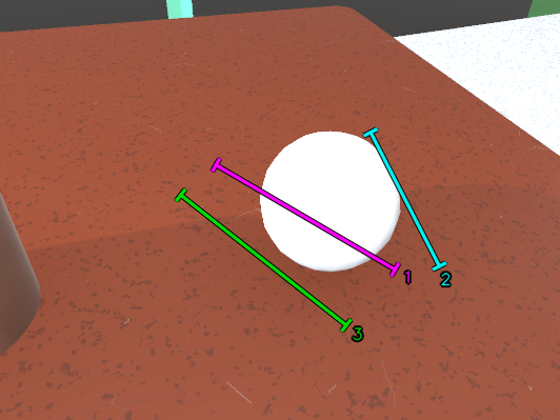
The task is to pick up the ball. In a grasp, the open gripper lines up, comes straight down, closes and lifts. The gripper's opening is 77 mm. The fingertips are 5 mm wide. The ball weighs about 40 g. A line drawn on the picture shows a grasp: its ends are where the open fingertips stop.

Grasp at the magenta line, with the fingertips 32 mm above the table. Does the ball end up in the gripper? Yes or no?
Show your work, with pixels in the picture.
Open fingertips: (215, 165) and (395, 269)
Way in: clear.
The fingers overlap it by 12 mm from their tips.
They meet a corner or a slope.
That's too steep for friction to hold.
Answer: No
